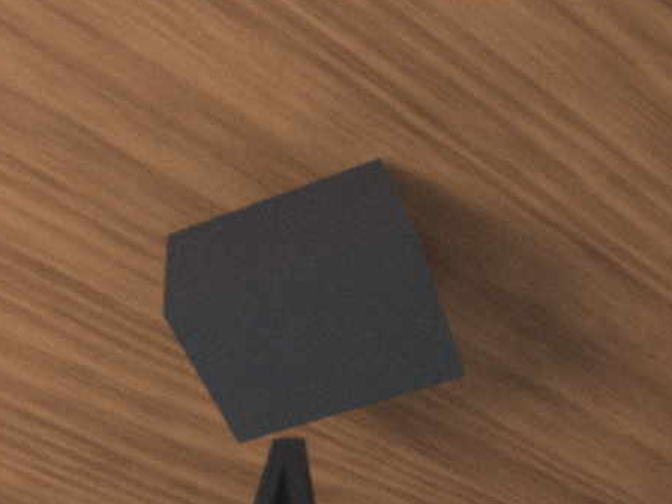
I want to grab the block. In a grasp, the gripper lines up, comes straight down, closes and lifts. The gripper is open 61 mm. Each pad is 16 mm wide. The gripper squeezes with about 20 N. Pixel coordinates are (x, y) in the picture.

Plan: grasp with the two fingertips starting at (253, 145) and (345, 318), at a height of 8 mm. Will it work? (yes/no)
no
